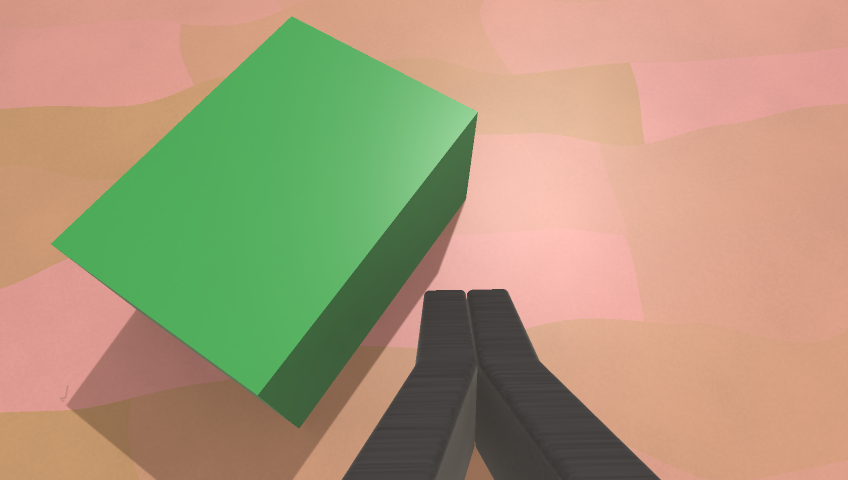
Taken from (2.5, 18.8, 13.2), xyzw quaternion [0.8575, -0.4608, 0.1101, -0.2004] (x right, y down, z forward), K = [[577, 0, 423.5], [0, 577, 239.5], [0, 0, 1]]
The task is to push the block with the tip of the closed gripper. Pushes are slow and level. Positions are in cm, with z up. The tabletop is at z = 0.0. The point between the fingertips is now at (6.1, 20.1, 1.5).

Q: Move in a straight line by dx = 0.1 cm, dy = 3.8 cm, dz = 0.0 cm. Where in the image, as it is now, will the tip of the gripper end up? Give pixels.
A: (325, 241)

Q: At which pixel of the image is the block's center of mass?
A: (295, 217)

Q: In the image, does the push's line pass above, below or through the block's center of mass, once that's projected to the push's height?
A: Through it

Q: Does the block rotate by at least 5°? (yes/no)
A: no

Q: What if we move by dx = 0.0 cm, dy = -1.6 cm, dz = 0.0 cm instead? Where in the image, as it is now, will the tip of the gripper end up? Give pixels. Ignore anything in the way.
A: (531, 373)

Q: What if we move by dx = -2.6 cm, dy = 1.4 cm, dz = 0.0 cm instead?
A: (335, 400)

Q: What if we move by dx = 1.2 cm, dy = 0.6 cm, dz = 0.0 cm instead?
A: (469, 272)

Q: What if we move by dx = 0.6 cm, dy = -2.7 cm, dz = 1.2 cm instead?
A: (613, 362)

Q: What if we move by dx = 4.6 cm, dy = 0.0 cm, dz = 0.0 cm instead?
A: (564, 179)
